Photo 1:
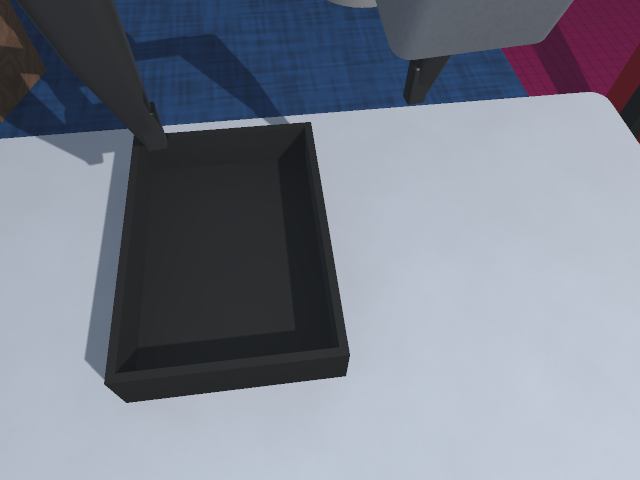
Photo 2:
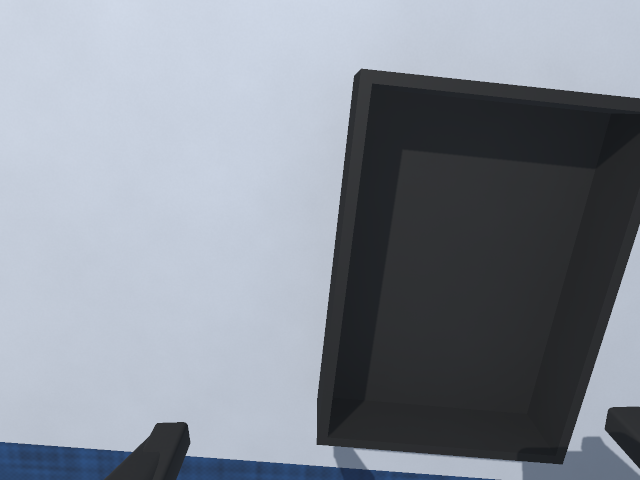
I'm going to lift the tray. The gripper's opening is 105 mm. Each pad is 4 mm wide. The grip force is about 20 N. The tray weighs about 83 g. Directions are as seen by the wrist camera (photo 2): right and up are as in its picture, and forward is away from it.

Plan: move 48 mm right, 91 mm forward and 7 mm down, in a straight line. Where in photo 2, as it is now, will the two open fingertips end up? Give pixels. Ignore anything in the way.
(351, 360) and (578, 352)

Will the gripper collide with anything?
Yes.

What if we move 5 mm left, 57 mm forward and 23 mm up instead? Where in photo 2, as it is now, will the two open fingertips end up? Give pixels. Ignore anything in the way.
(222, 308) and (495, 298)

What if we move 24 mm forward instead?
(213, 397) and (553, 385)
